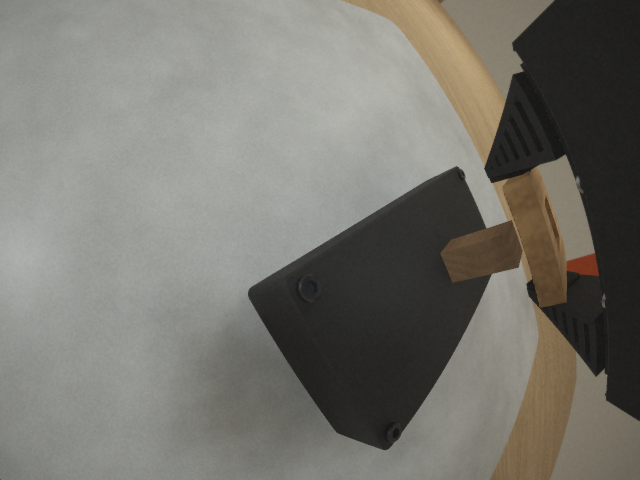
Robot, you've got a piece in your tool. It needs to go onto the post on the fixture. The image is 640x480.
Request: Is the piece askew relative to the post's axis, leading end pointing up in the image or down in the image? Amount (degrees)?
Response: 0 degrees

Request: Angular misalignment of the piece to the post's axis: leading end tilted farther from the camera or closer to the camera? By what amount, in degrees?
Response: 0 degrees

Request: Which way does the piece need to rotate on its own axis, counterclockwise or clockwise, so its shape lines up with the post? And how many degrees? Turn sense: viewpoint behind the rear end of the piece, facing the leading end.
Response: 3 degrees counterclockwise

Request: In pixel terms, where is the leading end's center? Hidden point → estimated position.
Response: (530,230)

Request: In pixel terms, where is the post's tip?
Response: (515,242)

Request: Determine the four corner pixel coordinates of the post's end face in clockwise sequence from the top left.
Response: (511,219), (522,251), (518,267), (507,233)

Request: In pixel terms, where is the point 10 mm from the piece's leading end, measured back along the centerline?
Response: (552,222)

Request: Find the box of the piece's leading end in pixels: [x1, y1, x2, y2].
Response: [500, 168, 547, 310]

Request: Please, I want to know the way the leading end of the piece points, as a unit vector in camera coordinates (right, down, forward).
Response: [-0.57, 0.27, 0.78]

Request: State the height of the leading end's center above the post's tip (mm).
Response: 6.8

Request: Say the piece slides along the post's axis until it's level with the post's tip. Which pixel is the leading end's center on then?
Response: (515,234)

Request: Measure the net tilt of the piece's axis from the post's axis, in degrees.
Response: 0
